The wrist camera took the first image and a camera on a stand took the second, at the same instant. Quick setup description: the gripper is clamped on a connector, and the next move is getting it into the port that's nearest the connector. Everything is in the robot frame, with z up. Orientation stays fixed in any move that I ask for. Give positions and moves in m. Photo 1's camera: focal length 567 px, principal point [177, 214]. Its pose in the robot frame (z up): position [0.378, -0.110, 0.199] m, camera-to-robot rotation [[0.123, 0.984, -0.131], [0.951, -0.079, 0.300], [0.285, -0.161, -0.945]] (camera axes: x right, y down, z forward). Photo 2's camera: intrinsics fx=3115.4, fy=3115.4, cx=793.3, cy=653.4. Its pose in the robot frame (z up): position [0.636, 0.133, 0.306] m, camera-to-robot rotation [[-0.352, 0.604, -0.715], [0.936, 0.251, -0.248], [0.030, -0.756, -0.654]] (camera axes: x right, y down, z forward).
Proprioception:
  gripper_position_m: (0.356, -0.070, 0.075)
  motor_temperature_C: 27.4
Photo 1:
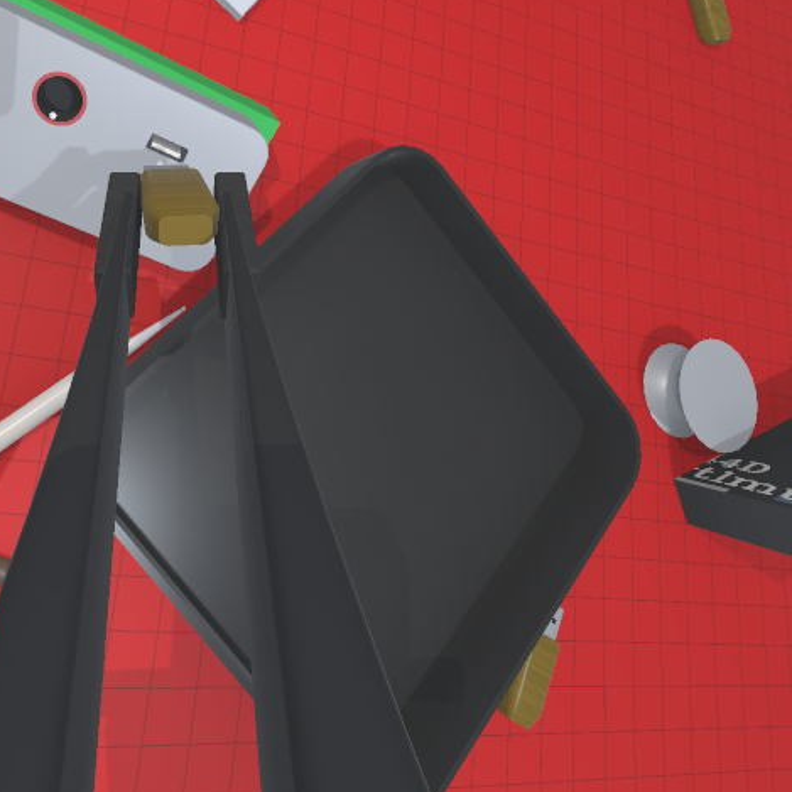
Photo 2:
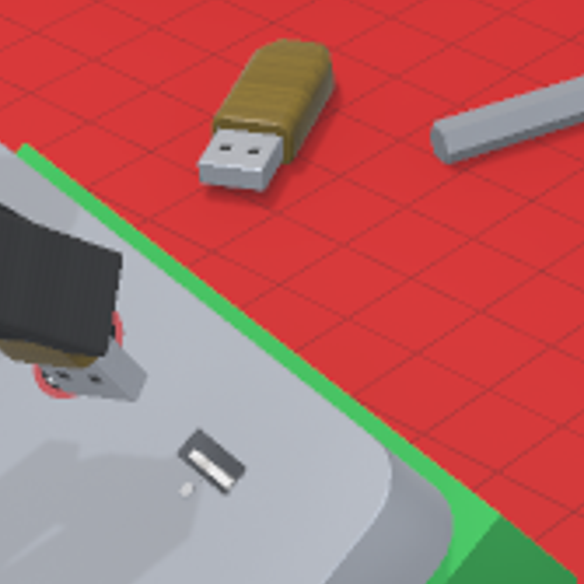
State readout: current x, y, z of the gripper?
(0.356, -0.070, 0.075)
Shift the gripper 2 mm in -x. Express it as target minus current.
(-0.002, 0.000, 0.000)
